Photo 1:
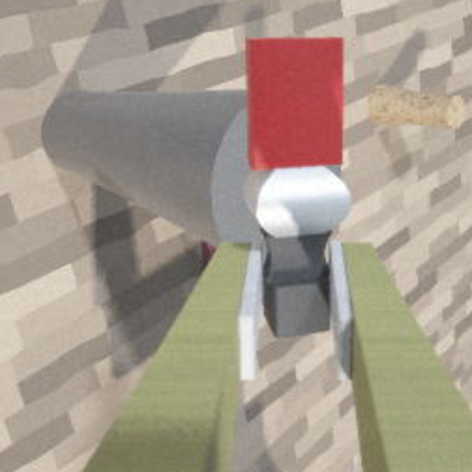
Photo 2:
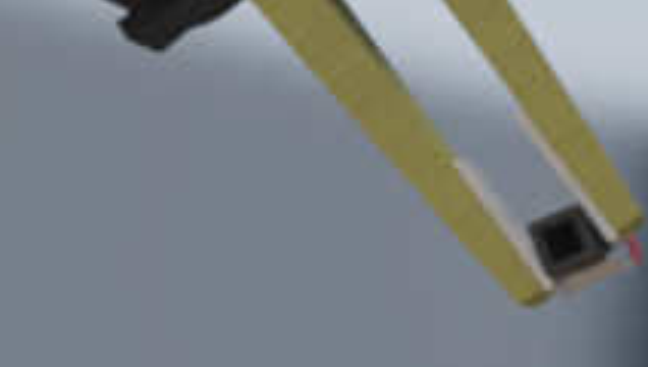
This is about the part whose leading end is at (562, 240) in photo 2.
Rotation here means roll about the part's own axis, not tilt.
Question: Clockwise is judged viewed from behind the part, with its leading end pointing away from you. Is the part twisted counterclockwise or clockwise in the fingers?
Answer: Counterclockwise
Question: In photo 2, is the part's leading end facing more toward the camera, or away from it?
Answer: Toward
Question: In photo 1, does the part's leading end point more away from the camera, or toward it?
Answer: Away
